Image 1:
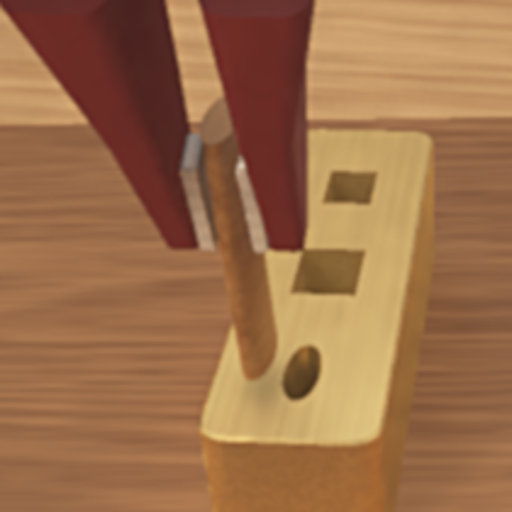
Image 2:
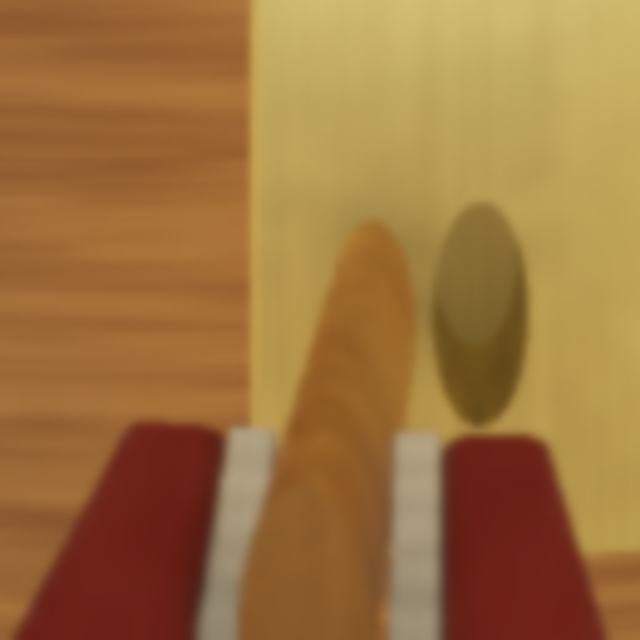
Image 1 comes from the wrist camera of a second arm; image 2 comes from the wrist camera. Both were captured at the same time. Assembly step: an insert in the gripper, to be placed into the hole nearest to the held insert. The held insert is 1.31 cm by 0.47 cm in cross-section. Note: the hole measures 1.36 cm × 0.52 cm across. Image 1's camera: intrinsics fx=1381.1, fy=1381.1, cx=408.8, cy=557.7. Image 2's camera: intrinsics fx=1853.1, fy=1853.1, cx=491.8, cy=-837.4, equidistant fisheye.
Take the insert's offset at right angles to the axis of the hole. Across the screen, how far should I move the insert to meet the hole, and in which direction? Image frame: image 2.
5.7 mm to the right
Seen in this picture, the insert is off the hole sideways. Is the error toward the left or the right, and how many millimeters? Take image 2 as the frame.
Toward the left, 5.7 mm
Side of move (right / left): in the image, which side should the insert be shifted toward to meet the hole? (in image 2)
Right
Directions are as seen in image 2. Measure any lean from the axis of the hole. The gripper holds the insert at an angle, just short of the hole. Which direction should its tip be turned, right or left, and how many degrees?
Left, 2 degrees
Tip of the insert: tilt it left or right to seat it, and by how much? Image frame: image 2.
Left by 2°
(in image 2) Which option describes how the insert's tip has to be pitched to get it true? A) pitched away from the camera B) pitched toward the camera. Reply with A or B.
A
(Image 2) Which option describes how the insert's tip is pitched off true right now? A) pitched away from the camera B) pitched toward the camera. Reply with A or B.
B
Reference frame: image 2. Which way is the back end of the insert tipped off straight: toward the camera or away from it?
The back end is tipped away from the camera.
